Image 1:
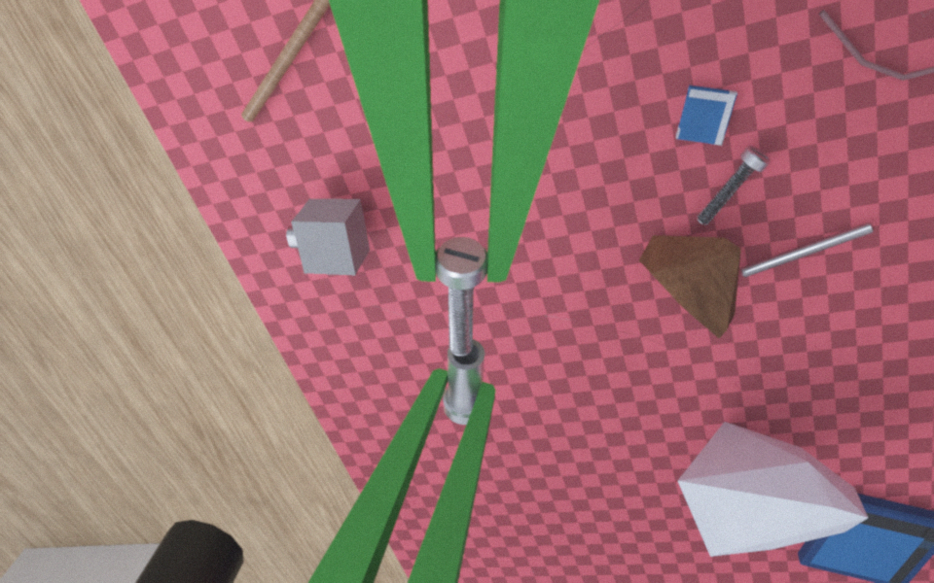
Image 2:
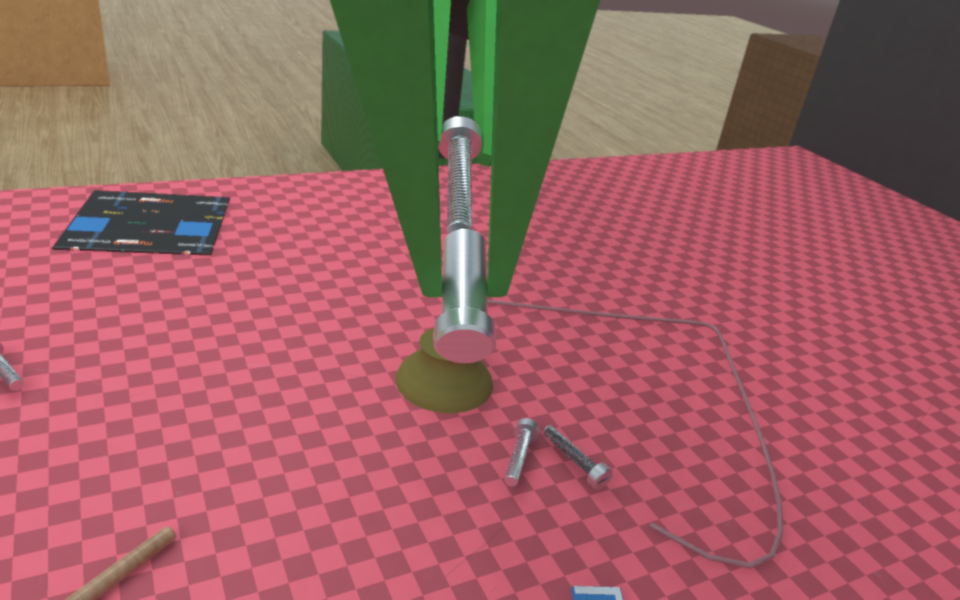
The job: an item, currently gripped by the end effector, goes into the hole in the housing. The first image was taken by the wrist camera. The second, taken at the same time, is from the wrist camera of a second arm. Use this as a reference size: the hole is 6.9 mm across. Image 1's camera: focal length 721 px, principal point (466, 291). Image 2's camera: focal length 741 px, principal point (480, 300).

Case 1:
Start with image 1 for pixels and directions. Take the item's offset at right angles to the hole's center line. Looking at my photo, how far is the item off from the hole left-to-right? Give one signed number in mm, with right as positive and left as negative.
-1 mm
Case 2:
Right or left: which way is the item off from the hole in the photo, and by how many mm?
Left, 1 mm
